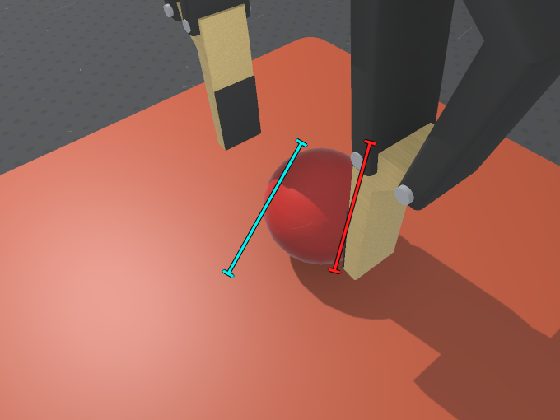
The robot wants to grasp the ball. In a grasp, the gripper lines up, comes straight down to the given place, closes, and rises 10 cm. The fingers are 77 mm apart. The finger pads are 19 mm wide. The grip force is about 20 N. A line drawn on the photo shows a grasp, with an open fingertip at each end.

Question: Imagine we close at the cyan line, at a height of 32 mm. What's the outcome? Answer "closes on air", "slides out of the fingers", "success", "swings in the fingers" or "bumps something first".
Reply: slides out of the fingers
